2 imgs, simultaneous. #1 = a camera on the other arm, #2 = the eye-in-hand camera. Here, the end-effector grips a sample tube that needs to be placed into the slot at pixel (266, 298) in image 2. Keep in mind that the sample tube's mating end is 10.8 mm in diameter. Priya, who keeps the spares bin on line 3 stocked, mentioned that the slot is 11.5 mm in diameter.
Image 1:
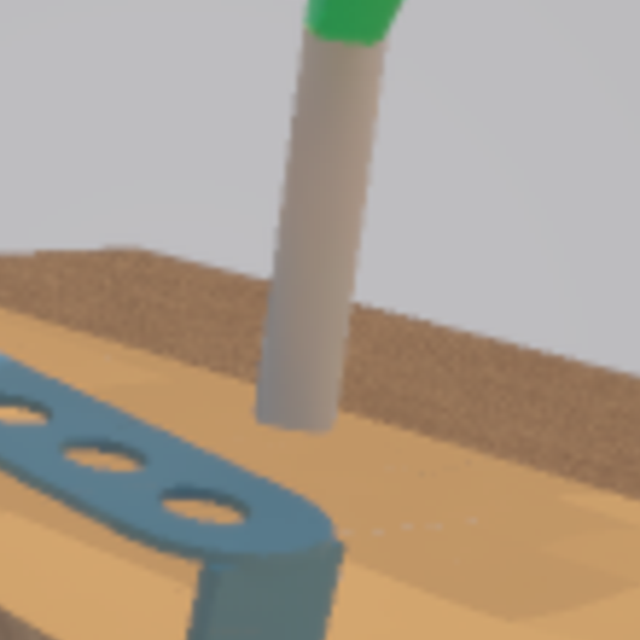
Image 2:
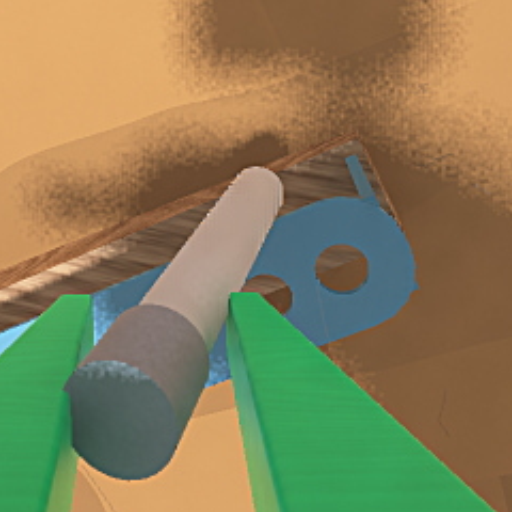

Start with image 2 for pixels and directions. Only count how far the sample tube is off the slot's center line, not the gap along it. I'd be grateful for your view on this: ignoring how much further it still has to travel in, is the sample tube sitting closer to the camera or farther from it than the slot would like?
closer
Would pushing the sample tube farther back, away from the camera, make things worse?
No
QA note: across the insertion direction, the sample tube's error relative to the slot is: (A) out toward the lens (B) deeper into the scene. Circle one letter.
A
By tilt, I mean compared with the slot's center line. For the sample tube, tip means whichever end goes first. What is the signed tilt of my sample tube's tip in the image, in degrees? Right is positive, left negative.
9°
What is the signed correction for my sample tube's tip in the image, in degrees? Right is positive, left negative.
-9°
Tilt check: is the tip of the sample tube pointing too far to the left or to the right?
right
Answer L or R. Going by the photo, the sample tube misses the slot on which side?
L
